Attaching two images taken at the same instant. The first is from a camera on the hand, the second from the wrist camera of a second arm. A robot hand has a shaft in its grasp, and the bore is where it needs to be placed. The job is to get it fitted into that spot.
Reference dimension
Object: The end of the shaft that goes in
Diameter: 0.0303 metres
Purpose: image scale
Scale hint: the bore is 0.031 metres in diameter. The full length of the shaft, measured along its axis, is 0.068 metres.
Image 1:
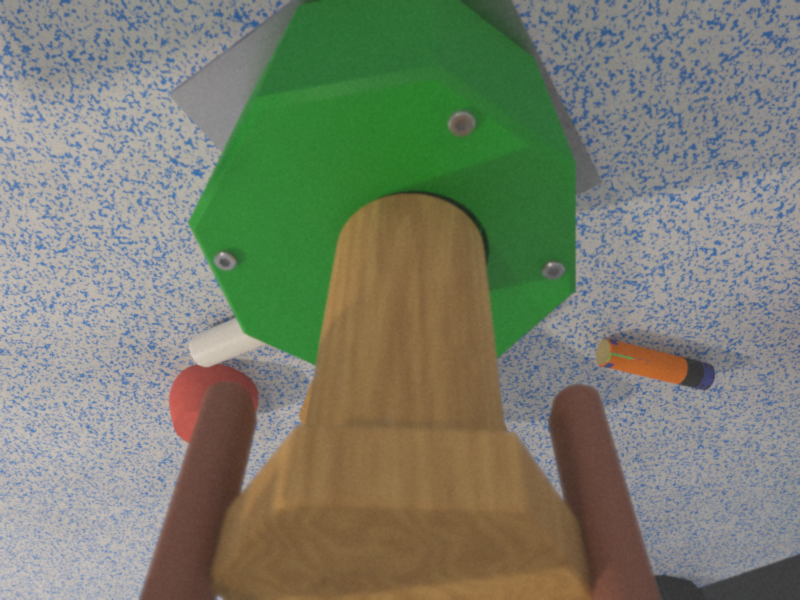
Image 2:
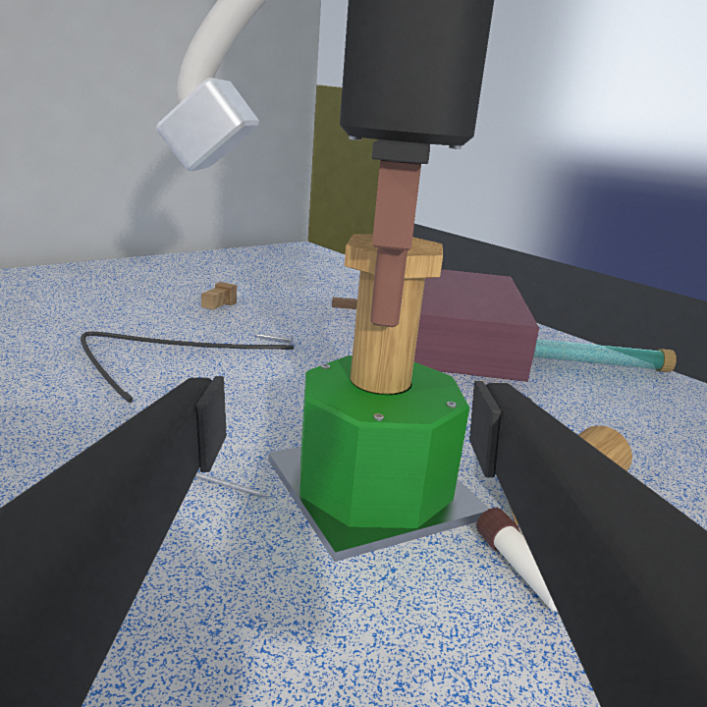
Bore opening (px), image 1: (414, 255)
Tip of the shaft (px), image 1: (410, 256)
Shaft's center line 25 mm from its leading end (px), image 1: (407, 344)
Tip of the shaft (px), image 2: (380, 379)
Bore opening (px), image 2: (381, 381)
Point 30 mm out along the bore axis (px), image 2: (387, 324)
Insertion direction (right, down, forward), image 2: [-0.08, 0.92, 0.38]
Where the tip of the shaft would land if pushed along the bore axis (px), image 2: (380, 381)
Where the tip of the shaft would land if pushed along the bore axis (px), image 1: (410, 253)

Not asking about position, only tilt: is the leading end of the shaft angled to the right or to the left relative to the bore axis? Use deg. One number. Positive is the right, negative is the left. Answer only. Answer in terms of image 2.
0

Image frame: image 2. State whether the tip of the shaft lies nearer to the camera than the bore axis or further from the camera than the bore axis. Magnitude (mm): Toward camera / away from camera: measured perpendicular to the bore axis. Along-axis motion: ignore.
1 mm nearer

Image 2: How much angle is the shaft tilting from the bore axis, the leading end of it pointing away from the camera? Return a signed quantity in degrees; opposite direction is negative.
1

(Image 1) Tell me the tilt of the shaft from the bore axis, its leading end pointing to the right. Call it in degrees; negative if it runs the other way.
1
